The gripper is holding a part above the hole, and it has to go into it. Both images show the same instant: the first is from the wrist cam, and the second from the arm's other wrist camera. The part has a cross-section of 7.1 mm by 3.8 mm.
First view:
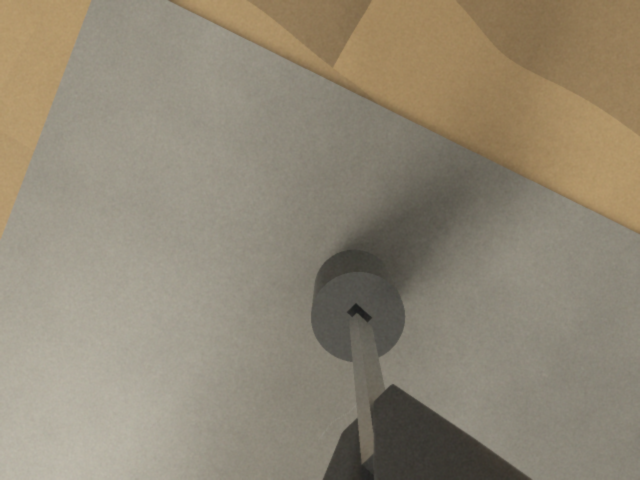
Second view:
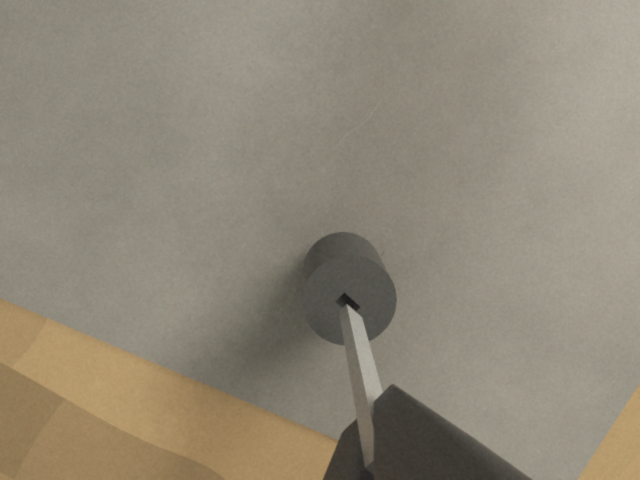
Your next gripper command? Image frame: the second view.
It's lined up and straight, so slide it straight in.
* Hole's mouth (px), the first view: [359, 315]
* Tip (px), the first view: [360, 323]
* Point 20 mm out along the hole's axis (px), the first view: [362, 334]
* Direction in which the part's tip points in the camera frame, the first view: [0.02, -0.18, 0.98]
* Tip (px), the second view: [350, 314]
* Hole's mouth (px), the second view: [347, 304]
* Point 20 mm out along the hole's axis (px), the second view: [352, 325]
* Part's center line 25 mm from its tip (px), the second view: [357, 344]
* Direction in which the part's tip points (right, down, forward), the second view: [-0.03, -0.22, 0.98]
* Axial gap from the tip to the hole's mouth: 10 mm
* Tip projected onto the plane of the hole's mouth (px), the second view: [348, 304]
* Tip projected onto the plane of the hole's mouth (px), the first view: [359, 314]
